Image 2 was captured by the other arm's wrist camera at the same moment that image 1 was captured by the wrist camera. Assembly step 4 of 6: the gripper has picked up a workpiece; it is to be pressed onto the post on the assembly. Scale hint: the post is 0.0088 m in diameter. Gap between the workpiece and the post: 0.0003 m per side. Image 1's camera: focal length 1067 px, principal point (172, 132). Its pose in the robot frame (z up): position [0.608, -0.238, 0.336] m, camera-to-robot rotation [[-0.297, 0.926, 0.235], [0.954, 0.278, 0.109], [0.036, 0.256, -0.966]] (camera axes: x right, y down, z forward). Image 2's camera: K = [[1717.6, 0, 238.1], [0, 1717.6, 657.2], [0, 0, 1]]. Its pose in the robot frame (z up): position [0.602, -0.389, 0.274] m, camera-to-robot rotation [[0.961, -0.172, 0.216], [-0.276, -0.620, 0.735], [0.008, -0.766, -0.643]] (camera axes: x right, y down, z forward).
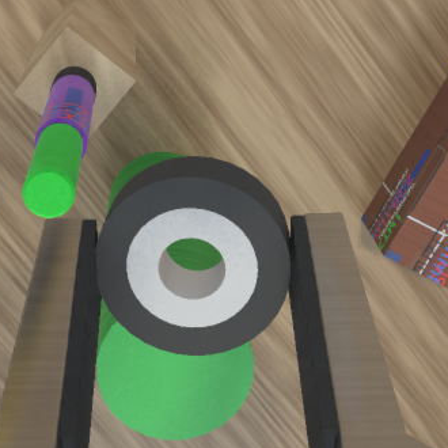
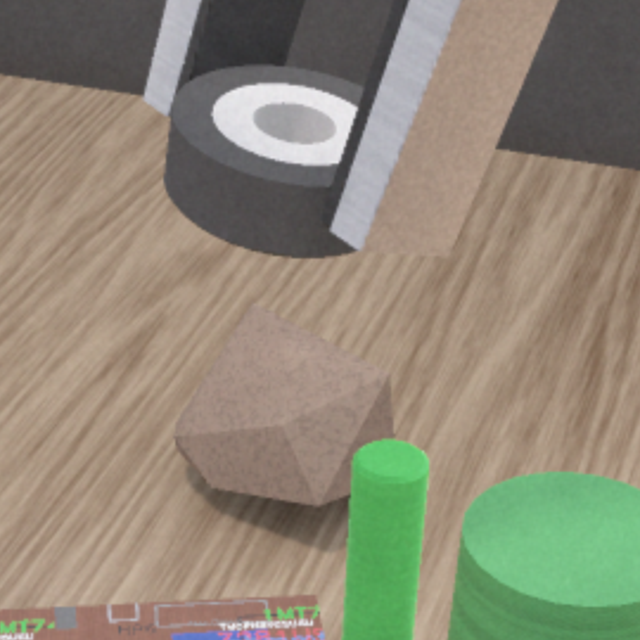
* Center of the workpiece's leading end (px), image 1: (196, 241)
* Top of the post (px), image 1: (48, 194)
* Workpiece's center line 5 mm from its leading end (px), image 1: (194, 256)
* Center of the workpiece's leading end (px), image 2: (282, 197)
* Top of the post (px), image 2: (391, 458)
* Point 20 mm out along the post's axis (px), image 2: (403, 300)
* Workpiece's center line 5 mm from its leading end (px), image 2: (288, 157)
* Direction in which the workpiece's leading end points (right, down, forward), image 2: [-0.13, 0.71, 0.69]
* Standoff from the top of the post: 22.4 mm
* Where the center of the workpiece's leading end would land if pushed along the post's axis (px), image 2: (277, 368)
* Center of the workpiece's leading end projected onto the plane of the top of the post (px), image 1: (188, 194)
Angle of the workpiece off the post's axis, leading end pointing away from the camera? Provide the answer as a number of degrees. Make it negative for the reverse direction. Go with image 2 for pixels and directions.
4
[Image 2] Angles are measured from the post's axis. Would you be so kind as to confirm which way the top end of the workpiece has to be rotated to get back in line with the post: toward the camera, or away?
Away
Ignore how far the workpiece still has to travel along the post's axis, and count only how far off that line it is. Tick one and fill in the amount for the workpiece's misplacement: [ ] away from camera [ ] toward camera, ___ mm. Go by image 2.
Away from camera, 18.9 mm
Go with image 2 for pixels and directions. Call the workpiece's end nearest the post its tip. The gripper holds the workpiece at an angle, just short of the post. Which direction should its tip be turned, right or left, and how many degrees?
Right, 7 degrees
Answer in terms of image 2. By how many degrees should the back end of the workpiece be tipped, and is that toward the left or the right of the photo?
7°, toward the left.
